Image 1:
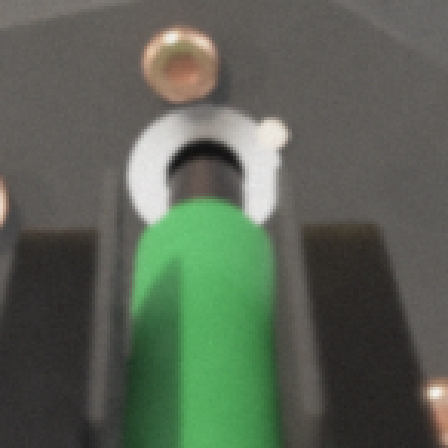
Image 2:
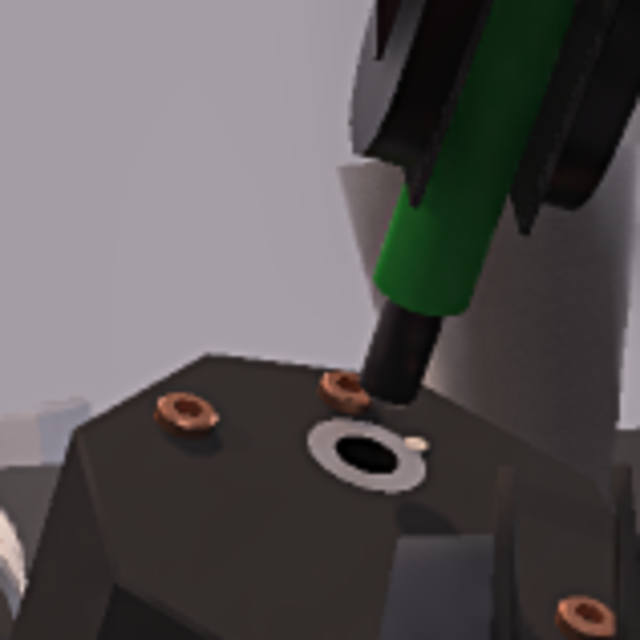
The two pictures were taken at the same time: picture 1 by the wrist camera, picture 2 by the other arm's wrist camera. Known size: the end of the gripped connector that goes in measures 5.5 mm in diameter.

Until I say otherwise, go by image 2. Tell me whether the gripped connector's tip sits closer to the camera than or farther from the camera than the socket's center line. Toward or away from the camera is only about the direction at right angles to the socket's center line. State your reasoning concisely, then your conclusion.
Image 2: tip at (385, 395), socket at (366, 455)
Image 1: tip at (206, 190), socket at (205, 176)
Let g be the gap along the axis, d the offset away from image 2's camera, and s the offset to the right in image 2
s ≈ -0.3 mm
In image 2 it looks 5.6 mm out along the axis: 0.86 g + 0.51 d = 5.6
In image 1 it looks 1.0 mm out along the axis: 0.41 g - 0.88 d + 0.25 s = 1.0
Solving: g = 5.7 mm, d = 1.4 mm
So: farther
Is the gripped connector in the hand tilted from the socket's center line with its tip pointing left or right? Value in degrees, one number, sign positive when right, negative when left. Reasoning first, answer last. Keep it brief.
Tip at (385, 395)
30 mm back along its center line: (488, 96)
If it were straight, that would be at (495, 98)
The difference has a component of 7.9 px left
At about 12.09 px/mm, that's 7.9 / 12.09 = 0.7 mm
Its rear end leans asin(0.7 / 30) = 1° that way, so its tip points right
So: +1
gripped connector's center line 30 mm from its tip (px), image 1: (202, 422)
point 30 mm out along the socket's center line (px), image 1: (212, 392)
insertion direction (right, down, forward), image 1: [-0.03, -0.35, 0.94]
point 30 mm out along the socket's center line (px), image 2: (475, 164)
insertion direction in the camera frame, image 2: [-0.35, 0.83, 0.43]
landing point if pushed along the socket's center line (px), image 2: (366, 446)
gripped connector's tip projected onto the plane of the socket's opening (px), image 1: (205, 157)
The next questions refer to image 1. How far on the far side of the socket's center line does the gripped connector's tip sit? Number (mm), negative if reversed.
-1.4
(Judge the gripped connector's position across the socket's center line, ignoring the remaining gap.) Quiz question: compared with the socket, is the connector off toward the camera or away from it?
Toward it
